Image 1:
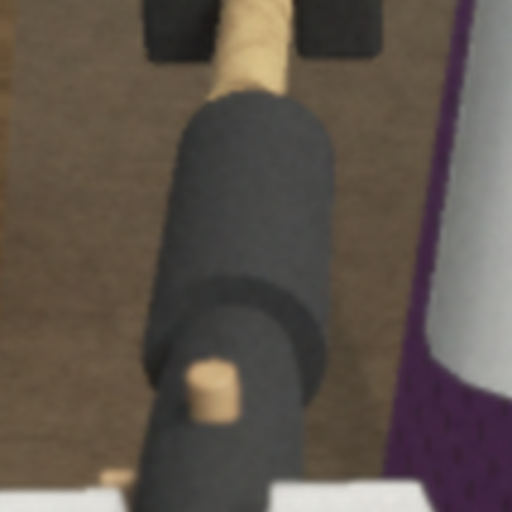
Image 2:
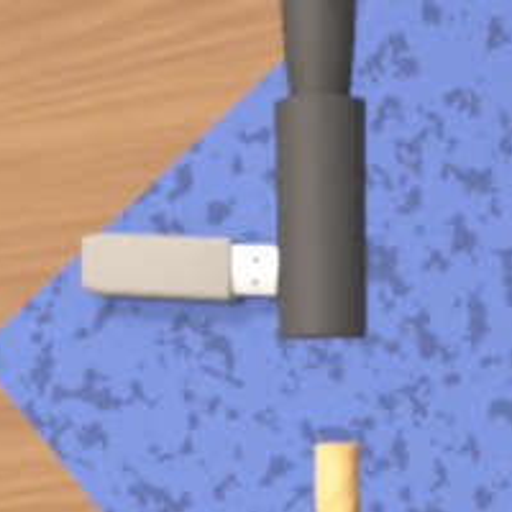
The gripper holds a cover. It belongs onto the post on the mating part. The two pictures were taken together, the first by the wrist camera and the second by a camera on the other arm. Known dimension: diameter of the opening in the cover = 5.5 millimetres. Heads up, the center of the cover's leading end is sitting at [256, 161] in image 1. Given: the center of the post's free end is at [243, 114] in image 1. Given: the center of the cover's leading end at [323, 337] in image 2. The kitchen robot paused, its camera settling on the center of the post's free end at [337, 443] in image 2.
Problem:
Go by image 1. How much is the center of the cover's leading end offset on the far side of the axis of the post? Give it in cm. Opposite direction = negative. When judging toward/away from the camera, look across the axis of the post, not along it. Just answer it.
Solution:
-0.2

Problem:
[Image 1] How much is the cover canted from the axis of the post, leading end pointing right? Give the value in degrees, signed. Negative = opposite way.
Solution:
0

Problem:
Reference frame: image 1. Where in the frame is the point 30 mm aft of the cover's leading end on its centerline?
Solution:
[228, 413]

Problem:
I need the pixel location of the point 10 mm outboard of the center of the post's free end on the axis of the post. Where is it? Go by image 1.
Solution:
[235, 179]

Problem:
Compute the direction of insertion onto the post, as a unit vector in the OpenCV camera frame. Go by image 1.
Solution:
[0.00, -0.55, 0.83]

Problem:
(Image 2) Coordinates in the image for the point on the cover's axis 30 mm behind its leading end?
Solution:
[319, 43]

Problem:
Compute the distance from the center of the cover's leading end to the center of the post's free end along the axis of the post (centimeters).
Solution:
1.2 cm

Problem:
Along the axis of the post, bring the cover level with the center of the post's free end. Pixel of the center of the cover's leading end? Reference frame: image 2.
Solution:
[324, 445]

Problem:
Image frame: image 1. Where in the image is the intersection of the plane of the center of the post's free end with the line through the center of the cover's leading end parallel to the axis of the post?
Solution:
[264, 85]
